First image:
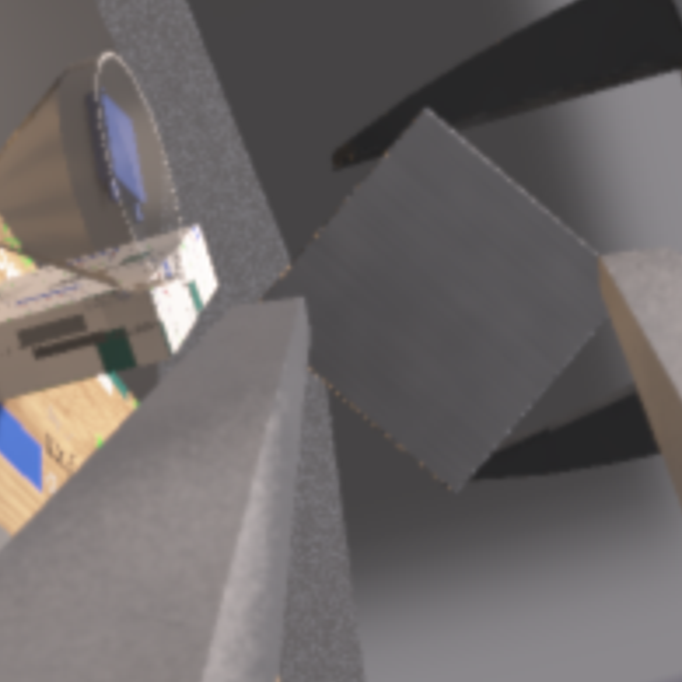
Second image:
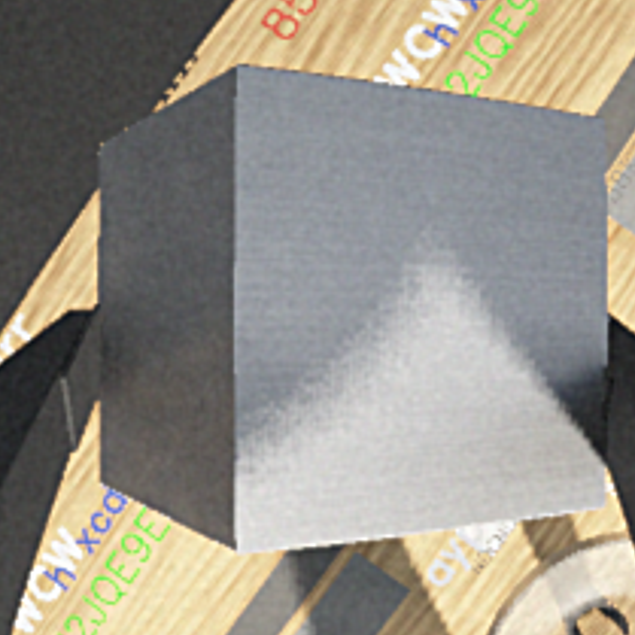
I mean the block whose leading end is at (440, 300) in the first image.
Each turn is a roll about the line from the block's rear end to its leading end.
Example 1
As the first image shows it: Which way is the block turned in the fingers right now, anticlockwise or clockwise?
Anticlockwise
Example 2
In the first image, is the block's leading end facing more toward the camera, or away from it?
Toward
